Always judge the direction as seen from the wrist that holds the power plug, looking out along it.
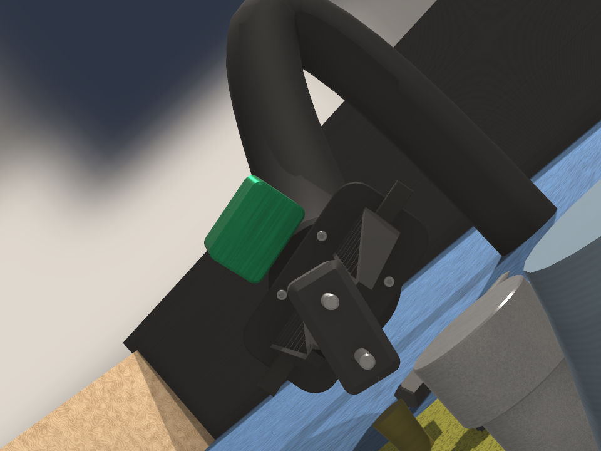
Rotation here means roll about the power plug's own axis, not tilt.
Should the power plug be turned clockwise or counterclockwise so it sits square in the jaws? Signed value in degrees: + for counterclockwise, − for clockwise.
-24.6
